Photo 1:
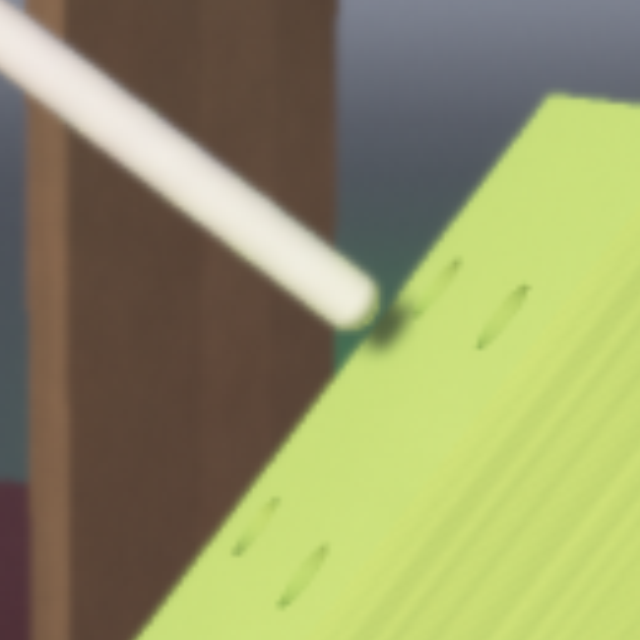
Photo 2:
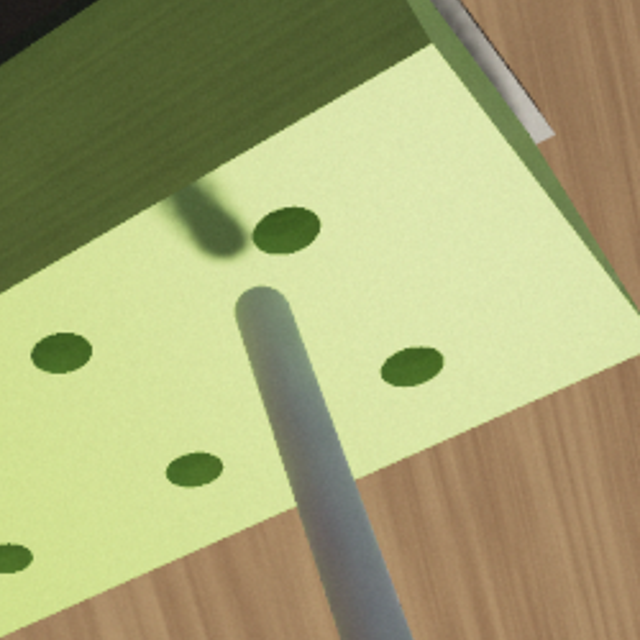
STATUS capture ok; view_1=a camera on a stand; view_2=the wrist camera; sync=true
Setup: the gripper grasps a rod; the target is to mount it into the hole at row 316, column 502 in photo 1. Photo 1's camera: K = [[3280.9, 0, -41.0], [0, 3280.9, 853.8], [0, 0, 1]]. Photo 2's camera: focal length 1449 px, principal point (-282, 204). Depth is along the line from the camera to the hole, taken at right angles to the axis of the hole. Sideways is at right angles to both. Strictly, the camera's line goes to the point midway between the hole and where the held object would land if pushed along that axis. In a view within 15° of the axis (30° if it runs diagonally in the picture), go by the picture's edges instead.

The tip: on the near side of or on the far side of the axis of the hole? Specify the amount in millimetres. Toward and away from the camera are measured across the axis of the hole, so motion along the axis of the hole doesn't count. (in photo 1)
19 mm to the far side

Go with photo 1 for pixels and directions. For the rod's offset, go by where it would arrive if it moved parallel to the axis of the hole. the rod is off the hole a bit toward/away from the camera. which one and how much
away, 19 mm

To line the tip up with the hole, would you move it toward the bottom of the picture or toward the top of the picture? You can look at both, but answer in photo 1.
up

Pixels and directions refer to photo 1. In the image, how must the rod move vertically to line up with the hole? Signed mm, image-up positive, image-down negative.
+5 mm
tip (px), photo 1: (372, 317)
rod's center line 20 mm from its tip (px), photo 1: (141, 141)
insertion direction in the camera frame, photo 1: [0.80, 0.56, 0.20]
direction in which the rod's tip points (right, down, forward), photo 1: [0.80, 0.56, 0.20]
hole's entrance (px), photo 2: (412, 367)
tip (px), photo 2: (255, 293)
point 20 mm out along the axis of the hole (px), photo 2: (503, 574)
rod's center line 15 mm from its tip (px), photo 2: (310, 449)
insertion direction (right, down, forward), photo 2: [0.03, -0.66, 0.75]
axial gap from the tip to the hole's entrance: 3 mm
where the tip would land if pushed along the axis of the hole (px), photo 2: (247, 269)
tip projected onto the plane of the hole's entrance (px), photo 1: (403, 340)
